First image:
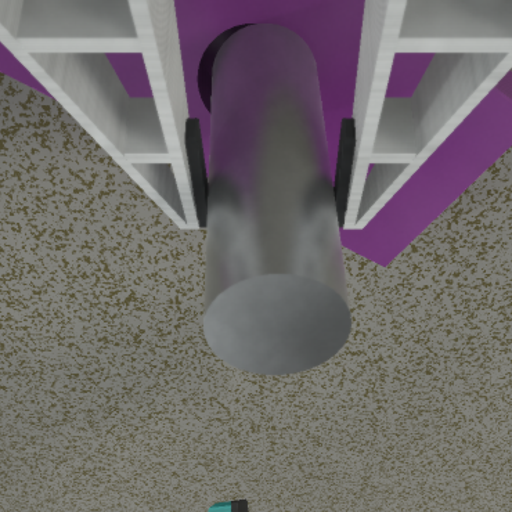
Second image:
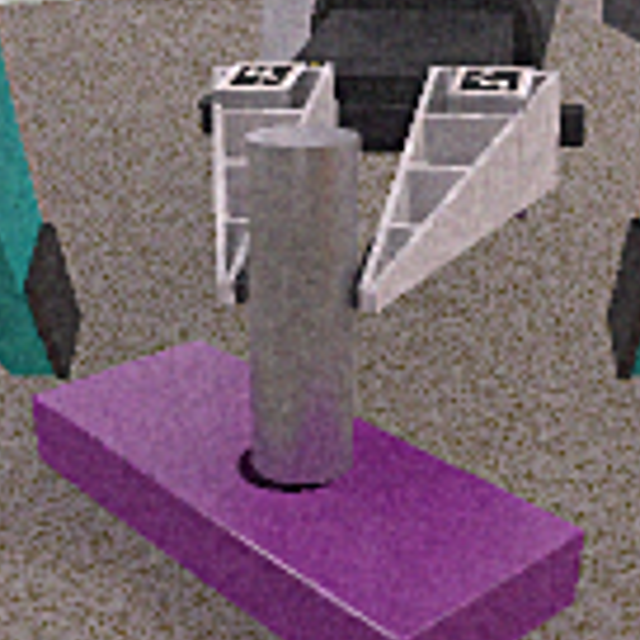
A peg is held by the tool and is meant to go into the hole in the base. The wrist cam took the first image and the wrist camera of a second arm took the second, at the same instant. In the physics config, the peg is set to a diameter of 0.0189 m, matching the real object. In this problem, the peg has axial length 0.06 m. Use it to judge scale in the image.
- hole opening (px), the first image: (254, 82)
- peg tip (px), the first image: (264, 79)
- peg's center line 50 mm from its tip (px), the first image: (274, 272)
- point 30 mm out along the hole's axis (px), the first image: (257, 188)
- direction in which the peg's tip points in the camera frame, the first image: [-0.04, -0.82, 0.57]
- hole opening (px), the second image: (291, 464)
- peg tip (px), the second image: (302, 459)
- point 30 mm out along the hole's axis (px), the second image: (289, 312)
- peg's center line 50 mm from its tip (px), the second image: (302, 195)
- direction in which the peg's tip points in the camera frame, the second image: [-0.03, 0.88, 0.47]
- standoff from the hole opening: 0.7 mm
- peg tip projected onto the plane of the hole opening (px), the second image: (302, 462)
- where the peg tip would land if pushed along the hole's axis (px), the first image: (264, 77)
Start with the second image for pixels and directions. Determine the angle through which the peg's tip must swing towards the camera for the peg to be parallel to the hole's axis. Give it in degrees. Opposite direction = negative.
-1
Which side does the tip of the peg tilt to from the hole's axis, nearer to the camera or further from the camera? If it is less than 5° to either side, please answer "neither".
neither
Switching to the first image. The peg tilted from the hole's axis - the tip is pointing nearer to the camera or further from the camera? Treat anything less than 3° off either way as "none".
none
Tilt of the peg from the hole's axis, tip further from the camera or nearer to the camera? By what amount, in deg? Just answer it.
further, 1°
